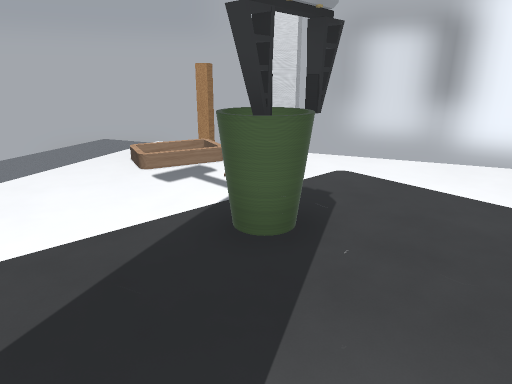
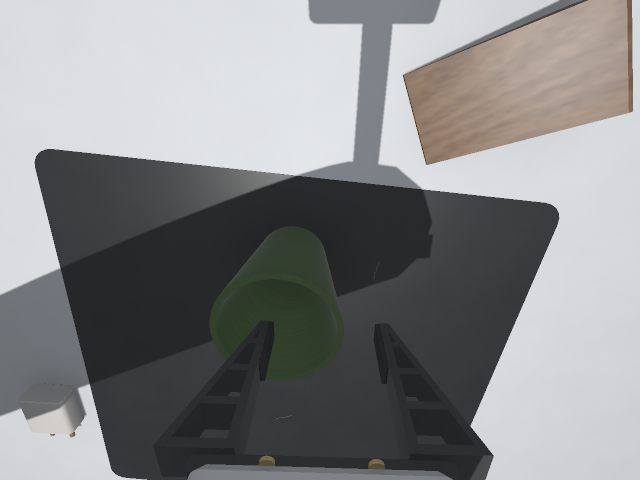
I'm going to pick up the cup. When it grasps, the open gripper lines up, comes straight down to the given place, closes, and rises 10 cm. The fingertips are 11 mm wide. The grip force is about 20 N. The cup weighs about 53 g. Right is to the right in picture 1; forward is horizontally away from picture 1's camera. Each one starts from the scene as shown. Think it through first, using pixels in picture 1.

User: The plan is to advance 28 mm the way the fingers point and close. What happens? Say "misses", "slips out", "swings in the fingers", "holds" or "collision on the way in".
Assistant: Open fingertips: [265, 157] and [308, 147]
Their height above the table: 52 mm
Way in: clear.
The fingers overlap it by 33 mm from their tips.
Width at the pads: 5 mm
Once gripped, the pads press on it about 10° from head-on.
Weight: about 53 g
Center of mass: [264, 171], 31 mm horizontally from the middle of where it's gripped
The pads can hold that.
Answer: holds

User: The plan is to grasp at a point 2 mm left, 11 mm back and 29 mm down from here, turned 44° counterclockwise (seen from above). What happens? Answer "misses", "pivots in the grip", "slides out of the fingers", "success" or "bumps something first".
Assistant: Open fingertips: [283, 150] and [291, 165]
Their height above the table: 51 mm
Way in: a finger hits the cup at [301, 115].
Answer: bumps something first

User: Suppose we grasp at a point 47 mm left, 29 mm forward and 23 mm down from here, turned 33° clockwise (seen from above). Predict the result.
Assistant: Open fingertips: [198, 140] and [260, 137]
Their height above the table: 57 mm
Way in: clear.
Between the pads: nothing. They close 10 mm to the side of it.
Answer: The fingers miss it, and close on air.

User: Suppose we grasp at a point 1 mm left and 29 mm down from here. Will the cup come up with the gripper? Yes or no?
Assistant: Open fingertips: [264, 159] and [306, 148]
Their height above the table: 51 mm
Way in: clear.
The fingers overlap it by 34 mm from their tips.
Width at the pads: 5 mm
Once gripped, the pads press on it about 10° from head-on.
Weight: about 53 g
Center of mass: [264, 171], 31 mm horizontally from the middle of where it's gripped
The pads can hold that.
Answer: Yes

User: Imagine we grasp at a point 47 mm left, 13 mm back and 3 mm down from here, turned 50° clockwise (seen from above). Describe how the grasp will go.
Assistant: Open fingertips: [189, 121] and [263, 122]
Their height above the table: 77 mm
Way in: clear.
The fingers overlap it by 8 mm from their tips.
Width at the pads: 5 mm
Once gripped, the pads press on it head-on.
Weight: about 53 g
Center of mass: [264, 171], 32 mm horizontally from the middle of where it's gripped
The pads can hold that.
Answer: It's held firmly, and lifts cleanly.
